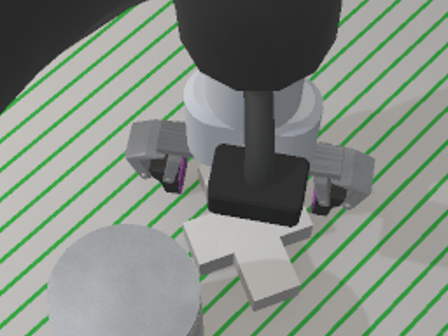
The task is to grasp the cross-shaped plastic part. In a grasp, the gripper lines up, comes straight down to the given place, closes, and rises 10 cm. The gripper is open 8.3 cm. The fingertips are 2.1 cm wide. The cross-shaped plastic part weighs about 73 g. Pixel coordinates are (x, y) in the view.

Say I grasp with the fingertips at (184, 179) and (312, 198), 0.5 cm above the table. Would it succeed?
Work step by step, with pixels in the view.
Way in: clear.
The fingers overlap it by 1.4 cm from their tips.
Width at the pads: 6.5 cm
Once gripped, the pads press on it about 5° from head-on.
Weight: about 73 g
Center of mass: (247, 230), 2.9 cm horizontally from the middle of where it's gripped
The pads can hold that.
Answer: Yes.
